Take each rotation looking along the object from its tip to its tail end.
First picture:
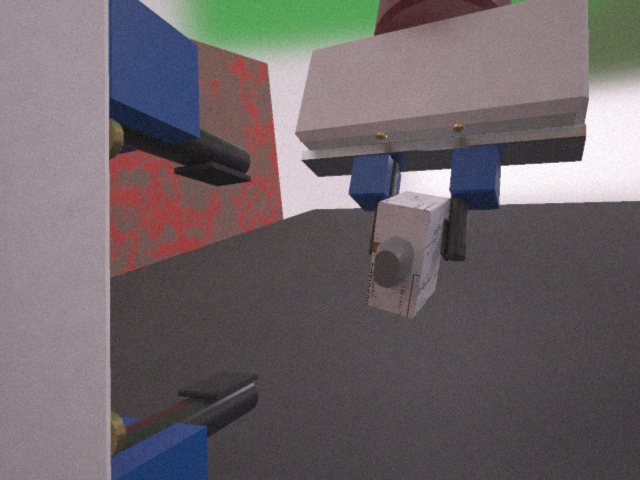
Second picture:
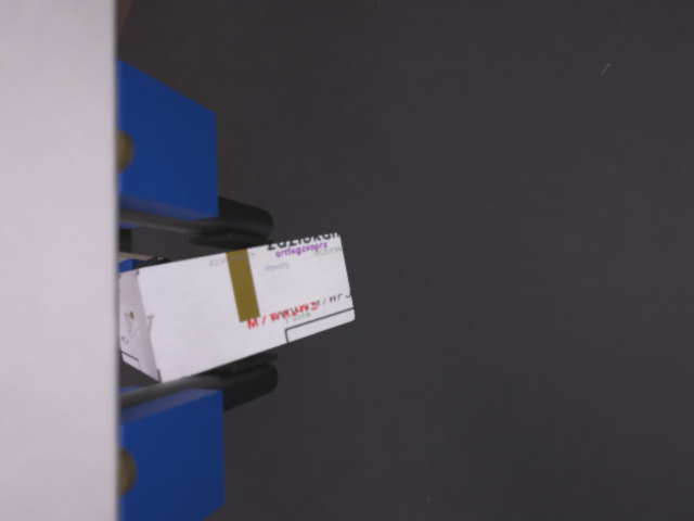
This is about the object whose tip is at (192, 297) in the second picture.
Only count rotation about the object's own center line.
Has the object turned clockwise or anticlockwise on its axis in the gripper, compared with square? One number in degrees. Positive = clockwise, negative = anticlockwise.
11
